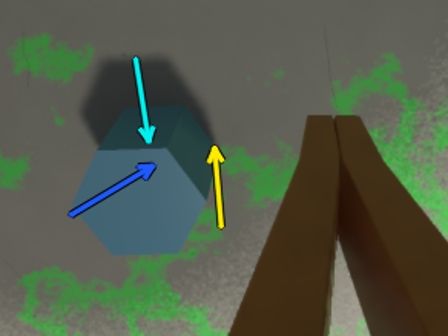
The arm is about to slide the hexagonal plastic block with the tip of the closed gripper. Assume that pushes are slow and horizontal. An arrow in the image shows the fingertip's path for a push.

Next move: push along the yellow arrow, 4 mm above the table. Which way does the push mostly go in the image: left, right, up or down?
up

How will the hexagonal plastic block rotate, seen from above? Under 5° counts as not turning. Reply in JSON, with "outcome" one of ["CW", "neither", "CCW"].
{"outcome": "CCW"}
